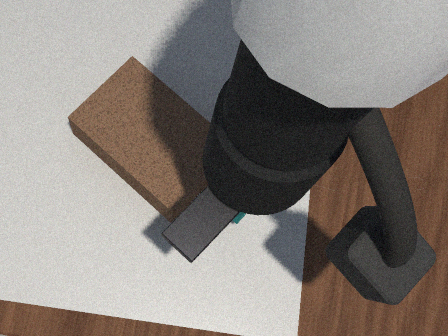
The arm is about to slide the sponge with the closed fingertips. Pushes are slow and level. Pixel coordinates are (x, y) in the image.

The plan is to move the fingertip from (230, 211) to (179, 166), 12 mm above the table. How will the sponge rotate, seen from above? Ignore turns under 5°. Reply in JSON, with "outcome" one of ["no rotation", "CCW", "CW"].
{"outcome": "no rotation"}
